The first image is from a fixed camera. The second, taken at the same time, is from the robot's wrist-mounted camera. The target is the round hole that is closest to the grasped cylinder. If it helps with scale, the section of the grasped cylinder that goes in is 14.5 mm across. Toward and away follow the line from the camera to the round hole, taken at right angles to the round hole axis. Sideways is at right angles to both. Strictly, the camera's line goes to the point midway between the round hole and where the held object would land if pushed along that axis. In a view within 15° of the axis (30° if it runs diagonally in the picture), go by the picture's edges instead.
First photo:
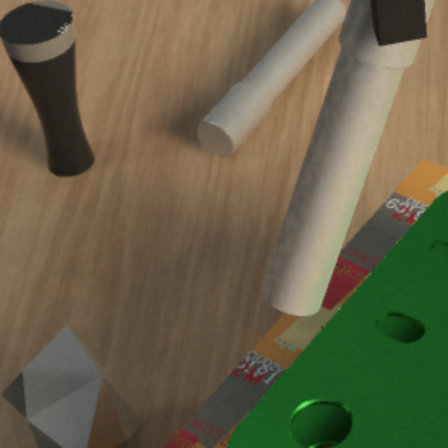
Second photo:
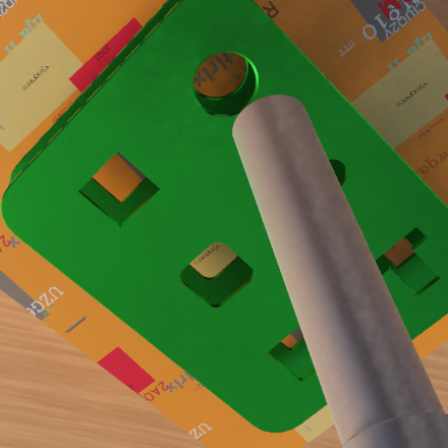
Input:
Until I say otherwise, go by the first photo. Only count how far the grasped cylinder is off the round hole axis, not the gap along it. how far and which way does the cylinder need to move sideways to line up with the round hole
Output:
2.2 mm right

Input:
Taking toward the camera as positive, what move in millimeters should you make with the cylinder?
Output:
3.3 mm

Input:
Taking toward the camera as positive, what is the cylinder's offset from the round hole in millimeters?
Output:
-3.3 mm

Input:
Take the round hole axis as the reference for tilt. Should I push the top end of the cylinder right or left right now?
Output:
Left

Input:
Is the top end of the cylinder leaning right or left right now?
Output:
Right

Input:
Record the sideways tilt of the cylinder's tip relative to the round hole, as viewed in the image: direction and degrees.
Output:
Left, 24.2°

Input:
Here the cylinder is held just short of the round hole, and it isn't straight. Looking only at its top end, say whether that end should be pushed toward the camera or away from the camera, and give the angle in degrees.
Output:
Toward the camera, 10.1°

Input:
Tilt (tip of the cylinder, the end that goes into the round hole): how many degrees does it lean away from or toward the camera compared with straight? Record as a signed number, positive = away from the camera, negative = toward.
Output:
-10.1°
